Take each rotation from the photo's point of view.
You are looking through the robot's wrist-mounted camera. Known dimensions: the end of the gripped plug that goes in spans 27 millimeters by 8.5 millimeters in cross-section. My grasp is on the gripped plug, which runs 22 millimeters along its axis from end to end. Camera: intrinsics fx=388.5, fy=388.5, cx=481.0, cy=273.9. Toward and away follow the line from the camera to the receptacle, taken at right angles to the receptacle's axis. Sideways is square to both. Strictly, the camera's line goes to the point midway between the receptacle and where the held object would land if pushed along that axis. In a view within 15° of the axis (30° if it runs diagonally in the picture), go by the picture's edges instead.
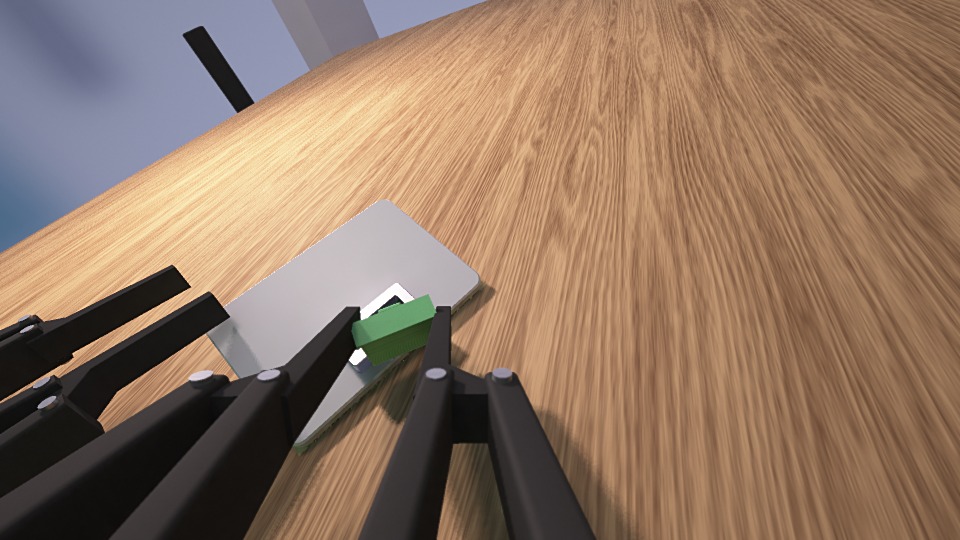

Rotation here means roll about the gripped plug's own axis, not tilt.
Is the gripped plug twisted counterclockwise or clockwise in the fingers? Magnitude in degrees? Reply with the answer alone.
Counterclockwise, 24 degrees
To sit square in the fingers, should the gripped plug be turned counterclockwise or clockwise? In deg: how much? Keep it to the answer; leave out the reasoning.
Clockwise, 24 degrees
